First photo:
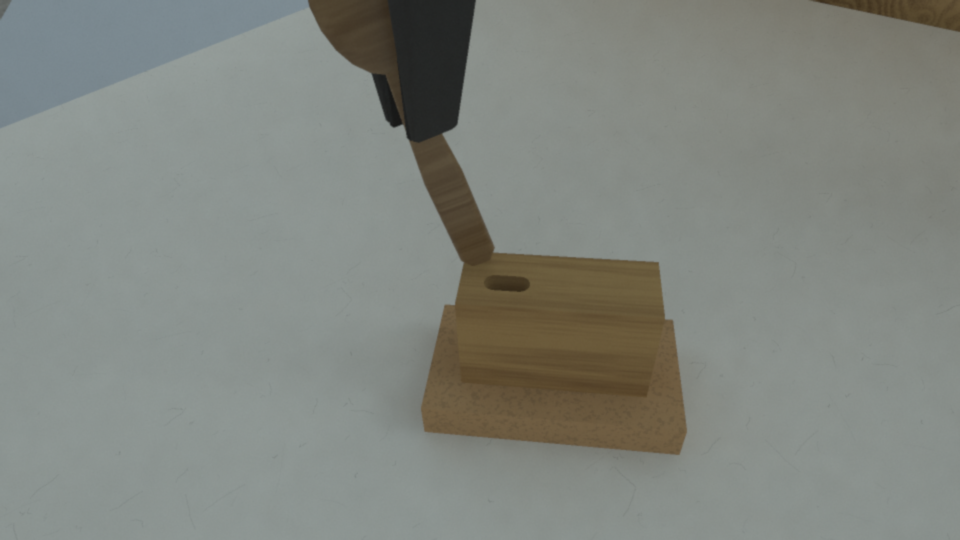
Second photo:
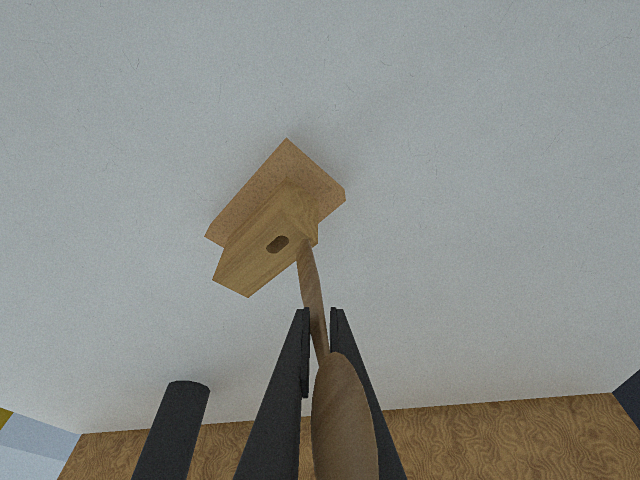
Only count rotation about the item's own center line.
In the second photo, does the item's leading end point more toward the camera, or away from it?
away
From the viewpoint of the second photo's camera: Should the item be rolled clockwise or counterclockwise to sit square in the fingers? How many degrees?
counterclockwise, 25°
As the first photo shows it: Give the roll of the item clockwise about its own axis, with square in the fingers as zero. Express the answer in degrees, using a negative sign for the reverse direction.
25
